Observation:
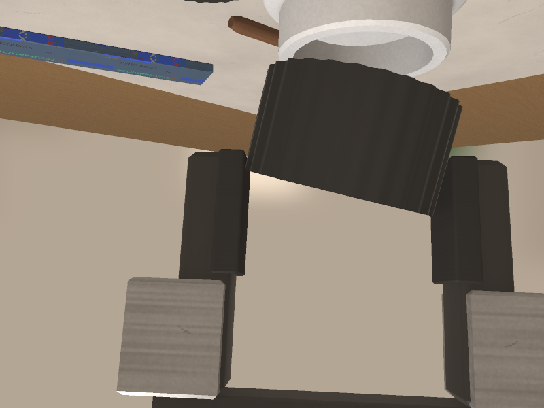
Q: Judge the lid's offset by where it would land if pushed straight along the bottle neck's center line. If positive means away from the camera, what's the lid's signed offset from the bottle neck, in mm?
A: +2 mm
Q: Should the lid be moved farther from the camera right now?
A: No
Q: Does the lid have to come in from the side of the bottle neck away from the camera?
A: Yes
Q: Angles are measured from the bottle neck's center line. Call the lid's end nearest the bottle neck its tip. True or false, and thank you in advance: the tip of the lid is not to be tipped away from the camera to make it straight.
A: False
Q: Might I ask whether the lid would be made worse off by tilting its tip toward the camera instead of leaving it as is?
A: Yes
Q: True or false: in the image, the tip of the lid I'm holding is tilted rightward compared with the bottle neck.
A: True
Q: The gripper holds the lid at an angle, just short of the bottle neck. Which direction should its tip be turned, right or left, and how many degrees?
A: Left, 12 degrees
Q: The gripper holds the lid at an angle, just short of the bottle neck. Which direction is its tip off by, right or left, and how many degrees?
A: Right, 12 degrees
